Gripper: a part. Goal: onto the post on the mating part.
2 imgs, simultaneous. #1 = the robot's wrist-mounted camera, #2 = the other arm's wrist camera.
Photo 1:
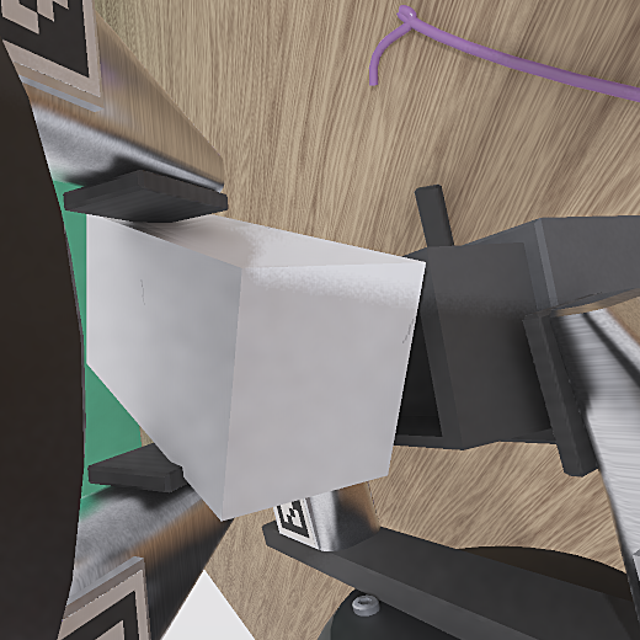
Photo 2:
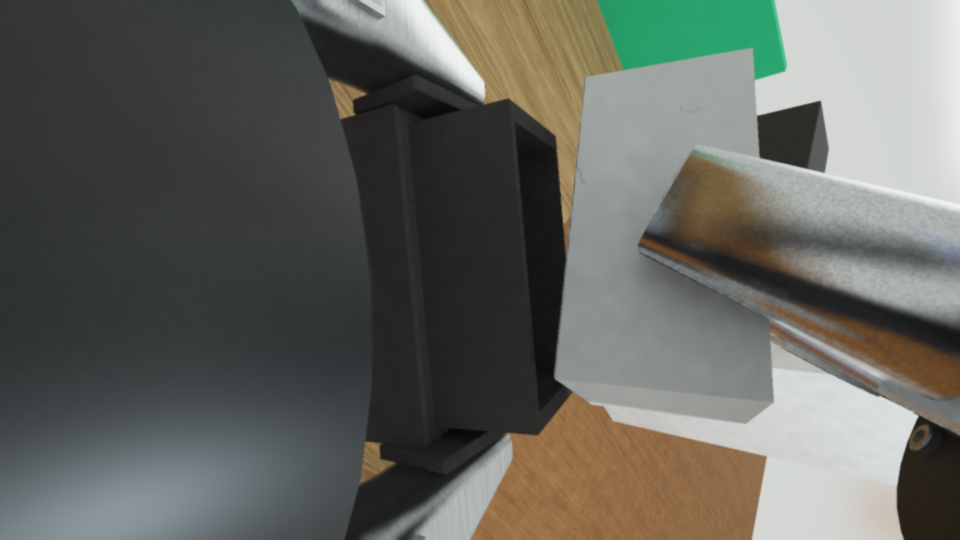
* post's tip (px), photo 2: (548, 264)
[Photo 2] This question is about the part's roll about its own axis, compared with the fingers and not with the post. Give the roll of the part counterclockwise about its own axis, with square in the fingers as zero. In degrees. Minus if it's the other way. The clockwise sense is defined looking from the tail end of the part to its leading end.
-18
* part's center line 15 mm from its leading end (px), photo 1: (202, 326)
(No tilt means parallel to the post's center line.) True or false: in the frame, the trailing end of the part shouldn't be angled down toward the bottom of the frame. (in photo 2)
True
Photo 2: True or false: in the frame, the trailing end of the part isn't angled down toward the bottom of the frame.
False
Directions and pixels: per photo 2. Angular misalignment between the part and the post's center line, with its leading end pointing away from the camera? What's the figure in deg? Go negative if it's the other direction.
0
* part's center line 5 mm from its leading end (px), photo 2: (616, 246)
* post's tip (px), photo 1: (327, 364)
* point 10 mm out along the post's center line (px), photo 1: (273, 372)
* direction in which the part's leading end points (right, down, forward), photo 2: [-0.91, 0.00, 0.42]
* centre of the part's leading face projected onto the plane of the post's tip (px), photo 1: (311, 316)
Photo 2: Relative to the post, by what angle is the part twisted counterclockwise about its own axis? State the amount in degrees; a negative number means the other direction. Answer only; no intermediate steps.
-25
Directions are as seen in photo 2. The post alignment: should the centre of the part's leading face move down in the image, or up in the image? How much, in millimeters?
2 mm down
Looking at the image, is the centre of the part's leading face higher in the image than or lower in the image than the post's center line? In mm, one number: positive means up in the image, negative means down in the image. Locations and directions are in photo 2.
2
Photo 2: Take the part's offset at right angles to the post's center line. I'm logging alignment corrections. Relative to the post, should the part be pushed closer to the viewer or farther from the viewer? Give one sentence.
It should be pushed closer to the viewer.
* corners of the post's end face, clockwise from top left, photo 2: (508, 98), (555, 136), (577, 386), (538, 435)
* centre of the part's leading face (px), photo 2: (587, 246)
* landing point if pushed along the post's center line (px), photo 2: (559, 249)
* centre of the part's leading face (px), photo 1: (284, 319)
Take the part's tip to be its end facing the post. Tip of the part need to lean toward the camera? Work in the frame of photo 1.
Yes
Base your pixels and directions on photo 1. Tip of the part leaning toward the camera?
No
